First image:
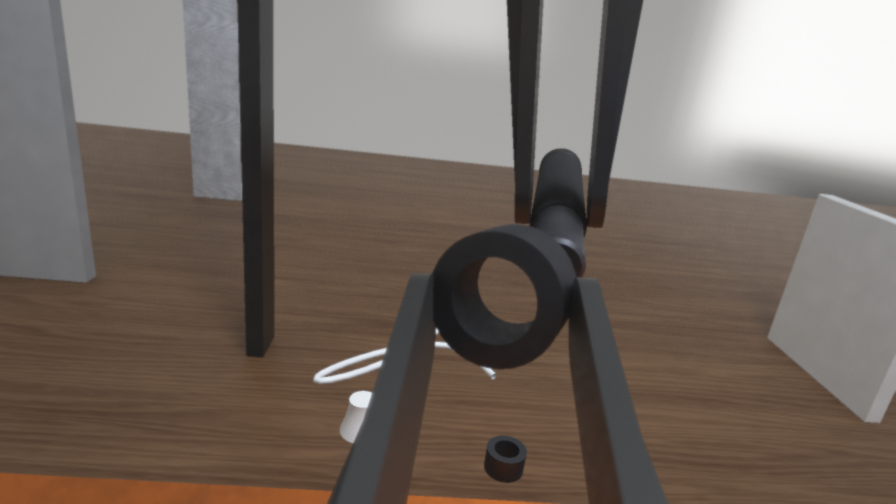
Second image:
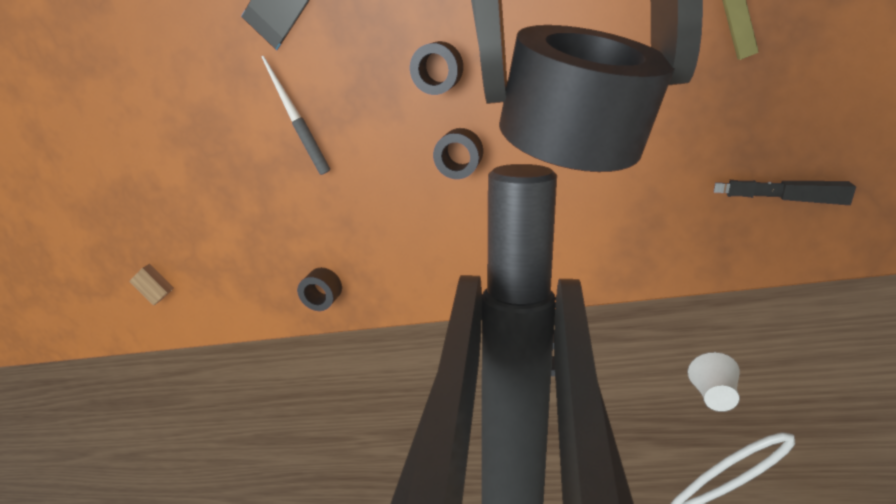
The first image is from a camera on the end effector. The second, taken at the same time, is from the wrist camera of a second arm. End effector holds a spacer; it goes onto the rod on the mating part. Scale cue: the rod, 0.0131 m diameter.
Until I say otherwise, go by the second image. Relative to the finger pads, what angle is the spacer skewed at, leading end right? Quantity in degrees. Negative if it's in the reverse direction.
-16
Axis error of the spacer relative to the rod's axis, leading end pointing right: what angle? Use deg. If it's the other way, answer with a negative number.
-11
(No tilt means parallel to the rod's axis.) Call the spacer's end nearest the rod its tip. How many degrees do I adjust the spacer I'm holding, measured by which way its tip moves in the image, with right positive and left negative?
11°
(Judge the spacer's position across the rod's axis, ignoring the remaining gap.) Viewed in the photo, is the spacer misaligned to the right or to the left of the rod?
Right
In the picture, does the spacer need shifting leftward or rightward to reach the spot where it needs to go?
It needs shifting leftward.
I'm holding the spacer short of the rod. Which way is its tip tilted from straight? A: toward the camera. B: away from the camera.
B
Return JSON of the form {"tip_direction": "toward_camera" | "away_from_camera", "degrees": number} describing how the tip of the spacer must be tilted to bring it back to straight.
{"tip_direction": "toward_camera", "degrees": 13}
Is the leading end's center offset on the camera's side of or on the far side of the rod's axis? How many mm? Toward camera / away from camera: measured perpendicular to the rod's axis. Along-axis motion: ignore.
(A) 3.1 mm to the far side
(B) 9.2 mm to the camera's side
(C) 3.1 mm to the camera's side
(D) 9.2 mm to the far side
A
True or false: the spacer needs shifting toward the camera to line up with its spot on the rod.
True
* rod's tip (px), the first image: [556, 266]
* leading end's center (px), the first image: [515, 285]
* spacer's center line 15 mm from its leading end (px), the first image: [495, 299]
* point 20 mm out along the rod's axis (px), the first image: [554, 307]
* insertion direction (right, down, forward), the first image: [0.19, -0.38, 0.91]
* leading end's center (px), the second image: [569, 137]
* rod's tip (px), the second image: [522, 170]
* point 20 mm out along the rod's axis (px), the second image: [525, 57]
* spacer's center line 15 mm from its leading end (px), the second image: [592, 57]
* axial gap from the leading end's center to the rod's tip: 5.6 mm
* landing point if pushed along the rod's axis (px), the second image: [567, 167]
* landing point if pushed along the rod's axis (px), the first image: [517, 274]
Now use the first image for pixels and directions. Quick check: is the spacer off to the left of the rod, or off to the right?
It's off to the left.
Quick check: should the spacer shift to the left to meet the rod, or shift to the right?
It should shift to the right.
